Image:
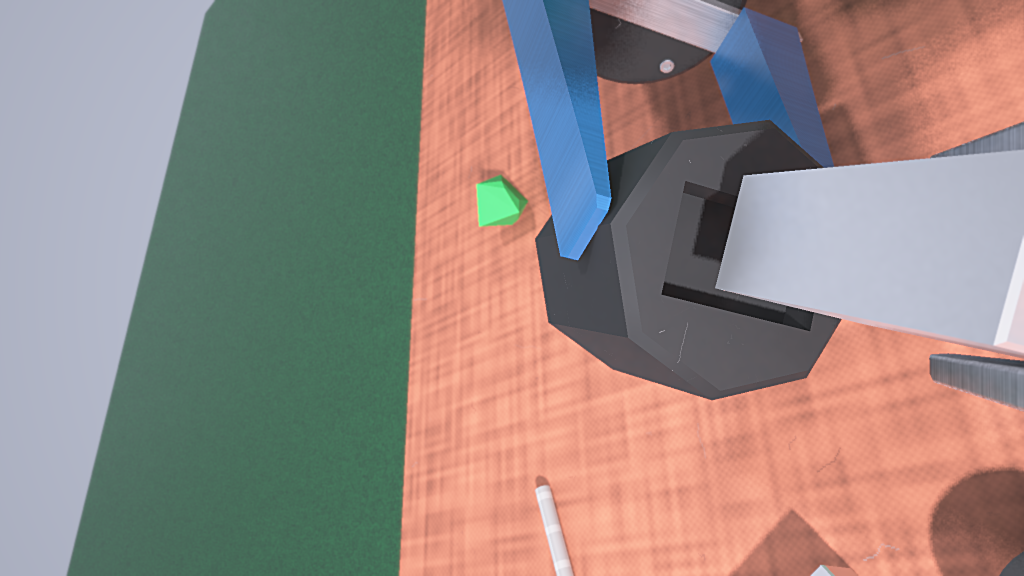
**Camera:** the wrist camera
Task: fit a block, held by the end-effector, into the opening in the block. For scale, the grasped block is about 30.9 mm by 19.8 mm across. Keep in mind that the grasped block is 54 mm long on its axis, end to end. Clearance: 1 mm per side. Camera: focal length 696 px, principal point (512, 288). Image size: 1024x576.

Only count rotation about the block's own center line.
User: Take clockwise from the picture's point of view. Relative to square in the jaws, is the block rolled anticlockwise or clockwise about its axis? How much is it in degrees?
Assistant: clockwise, 14°

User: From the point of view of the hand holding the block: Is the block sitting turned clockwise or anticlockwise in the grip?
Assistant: clockwise

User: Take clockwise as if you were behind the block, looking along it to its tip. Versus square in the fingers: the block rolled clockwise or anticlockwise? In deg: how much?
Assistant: clockwise, 14°

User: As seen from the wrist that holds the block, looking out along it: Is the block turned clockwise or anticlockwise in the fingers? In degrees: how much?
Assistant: clockwise, 14°
